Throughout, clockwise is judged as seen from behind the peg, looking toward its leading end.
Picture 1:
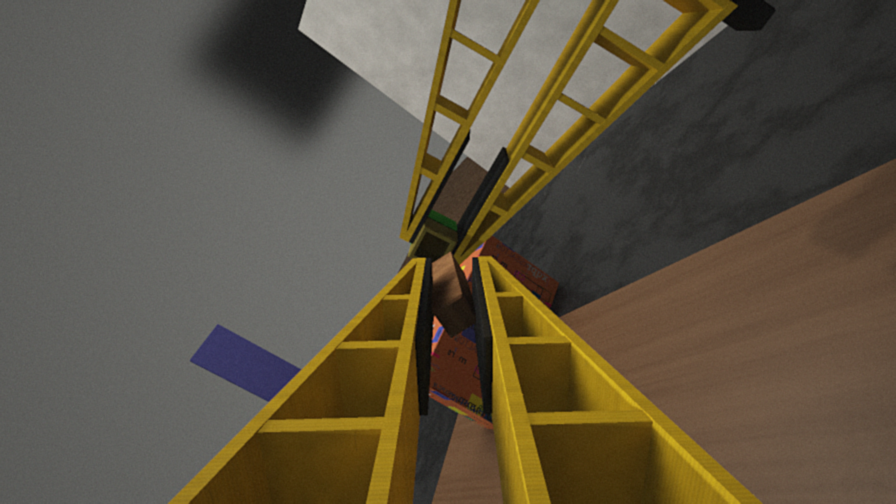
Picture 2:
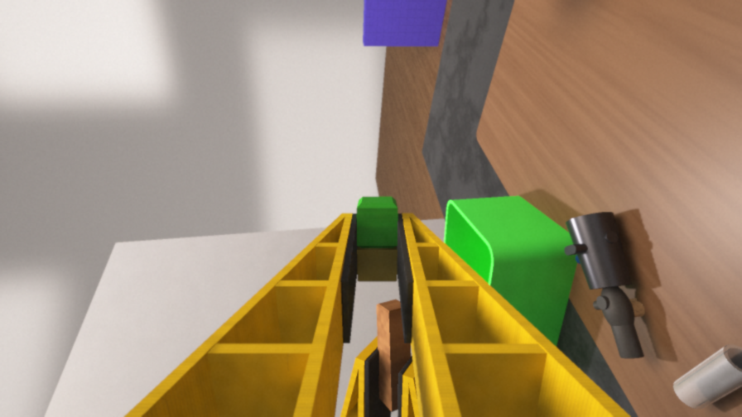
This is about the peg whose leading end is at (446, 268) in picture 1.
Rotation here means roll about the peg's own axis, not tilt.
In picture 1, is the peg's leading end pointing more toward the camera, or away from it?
Away

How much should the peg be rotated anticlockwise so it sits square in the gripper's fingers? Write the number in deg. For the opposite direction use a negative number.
-31.1
